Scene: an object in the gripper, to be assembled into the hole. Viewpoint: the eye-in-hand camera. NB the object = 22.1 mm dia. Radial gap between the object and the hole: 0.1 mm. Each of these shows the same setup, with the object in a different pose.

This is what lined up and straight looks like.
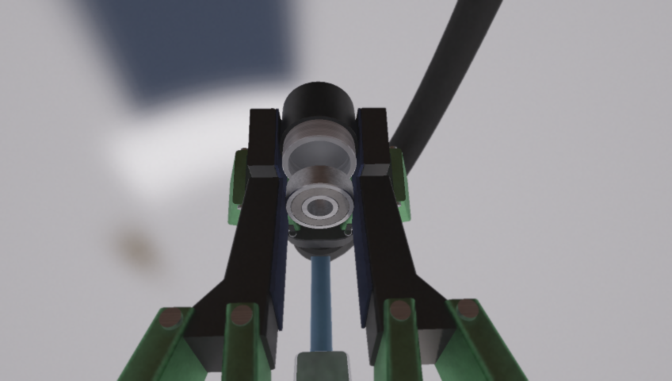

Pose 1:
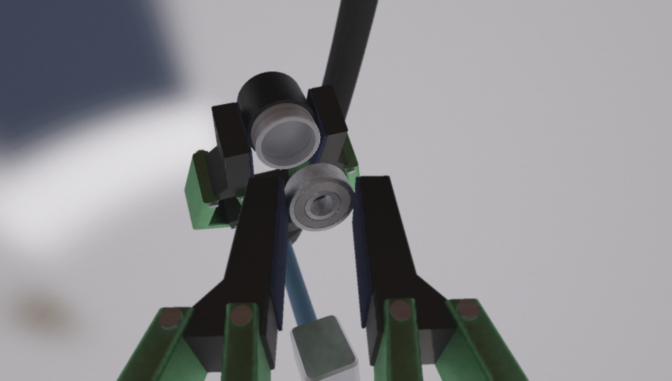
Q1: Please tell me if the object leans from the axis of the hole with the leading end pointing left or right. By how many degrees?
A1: right, 1°
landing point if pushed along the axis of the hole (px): (290, 134)

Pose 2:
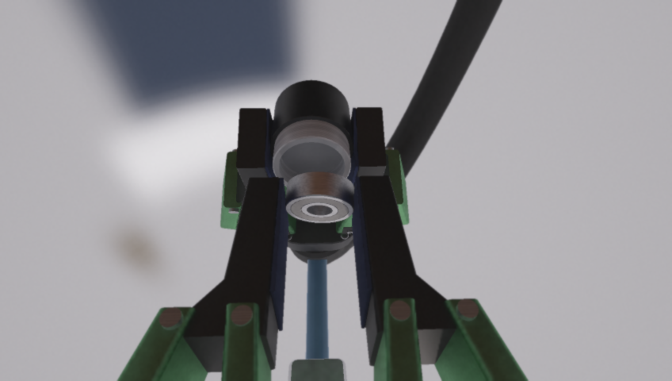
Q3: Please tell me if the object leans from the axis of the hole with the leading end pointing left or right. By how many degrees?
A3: right, 3°
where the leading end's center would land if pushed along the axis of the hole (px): (320, 173)

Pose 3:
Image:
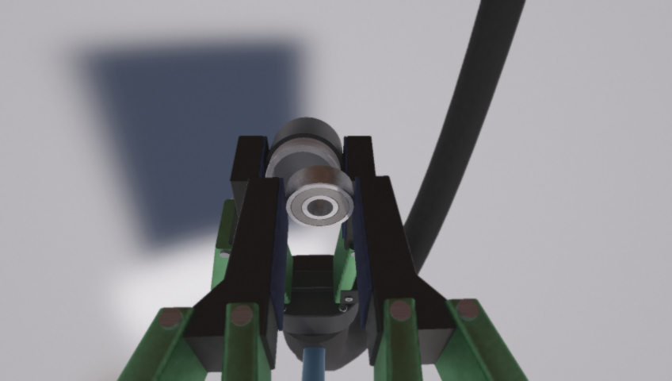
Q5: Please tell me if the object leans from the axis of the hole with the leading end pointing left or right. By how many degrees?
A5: left, 3°
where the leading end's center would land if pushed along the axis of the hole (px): (320, 182)
